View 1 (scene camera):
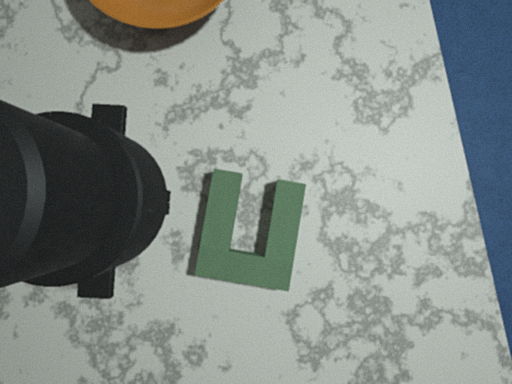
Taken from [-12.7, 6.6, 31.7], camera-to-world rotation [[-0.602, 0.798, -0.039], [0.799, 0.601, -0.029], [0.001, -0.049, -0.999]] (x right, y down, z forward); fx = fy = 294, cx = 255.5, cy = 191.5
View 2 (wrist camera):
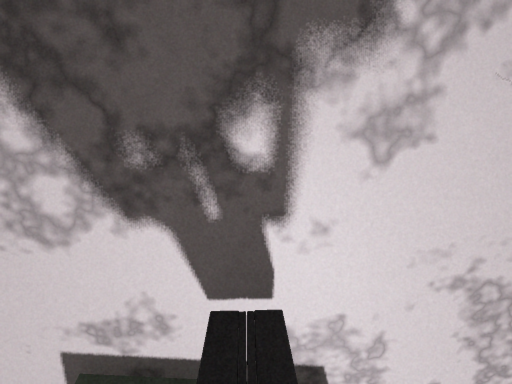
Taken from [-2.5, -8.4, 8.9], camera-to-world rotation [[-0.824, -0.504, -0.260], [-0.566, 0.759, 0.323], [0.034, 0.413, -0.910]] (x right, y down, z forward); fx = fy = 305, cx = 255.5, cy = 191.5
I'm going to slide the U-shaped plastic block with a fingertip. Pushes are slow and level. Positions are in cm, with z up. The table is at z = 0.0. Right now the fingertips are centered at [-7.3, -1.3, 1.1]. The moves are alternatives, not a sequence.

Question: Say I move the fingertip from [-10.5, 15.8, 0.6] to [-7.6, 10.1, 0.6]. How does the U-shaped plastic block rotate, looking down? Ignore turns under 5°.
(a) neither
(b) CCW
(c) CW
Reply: c

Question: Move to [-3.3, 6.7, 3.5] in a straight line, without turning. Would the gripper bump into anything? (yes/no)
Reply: no

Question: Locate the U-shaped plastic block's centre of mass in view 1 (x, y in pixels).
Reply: [250, 234]

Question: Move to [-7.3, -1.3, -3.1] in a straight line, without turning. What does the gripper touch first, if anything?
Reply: The table

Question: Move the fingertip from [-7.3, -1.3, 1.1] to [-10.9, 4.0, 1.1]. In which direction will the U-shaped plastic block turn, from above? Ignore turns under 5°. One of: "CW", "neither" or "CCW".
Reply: CW

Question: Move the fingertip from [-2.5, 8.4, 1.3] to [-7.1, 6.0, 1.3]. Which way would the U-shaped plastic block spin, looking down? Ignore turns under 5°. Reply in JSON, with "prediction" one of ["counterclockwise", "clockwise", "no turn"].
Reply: {"prediction": "clockwise"}

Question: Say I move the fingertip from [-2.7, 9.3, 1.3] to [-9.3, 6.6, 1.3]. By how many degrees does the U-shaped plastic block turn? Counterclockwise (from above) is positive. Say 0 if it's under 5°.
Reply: -15

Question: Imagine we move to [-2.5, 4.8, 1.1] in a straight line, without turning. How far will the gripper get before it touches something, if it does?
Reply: All the way

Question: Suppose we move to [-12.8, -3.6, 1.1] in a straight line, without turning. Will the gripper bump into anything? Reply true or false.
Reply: false
